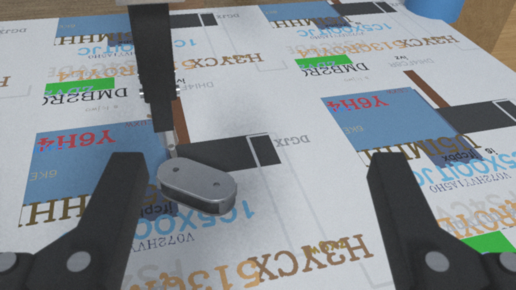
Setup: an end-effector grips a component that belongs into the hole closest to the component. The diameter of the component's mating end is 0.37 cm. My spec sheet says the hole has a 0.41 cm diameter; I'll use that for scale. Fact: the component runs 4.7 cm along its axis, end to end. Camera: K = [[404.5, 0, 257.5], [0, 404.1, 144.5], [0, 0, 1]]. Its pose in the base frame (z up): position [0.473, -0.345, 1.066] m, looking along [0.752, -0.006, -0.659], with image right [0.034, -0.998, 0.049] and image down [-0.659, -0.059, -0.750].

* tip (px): [175, 158]
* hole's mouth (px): [175, 169]
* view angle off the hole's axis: 46 deg
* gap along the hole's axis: 8.2 mm
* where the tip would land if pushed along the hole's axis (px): [176, 167]
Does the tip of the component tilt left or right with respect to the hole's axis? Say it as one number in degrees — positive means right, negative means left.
8
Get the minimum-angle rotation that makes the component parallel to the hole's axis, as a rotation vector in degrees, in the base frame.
[9, 0, 0]
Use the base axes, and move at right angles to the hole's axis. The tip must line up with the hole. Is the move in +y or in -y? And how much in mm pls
-y, 0.1 mm
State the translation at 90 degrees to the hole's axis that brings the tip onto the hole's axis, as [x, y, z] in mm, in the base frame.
[-1.8, -0.1, 0.0]
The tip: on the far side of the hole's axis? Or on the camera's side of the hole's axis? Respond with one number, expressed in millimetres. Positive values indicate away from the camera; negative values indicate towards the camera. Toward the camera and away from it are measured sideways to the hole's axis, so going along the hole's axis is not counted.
1.8
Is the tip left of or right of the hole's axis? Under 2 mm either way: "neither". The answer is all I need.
neither
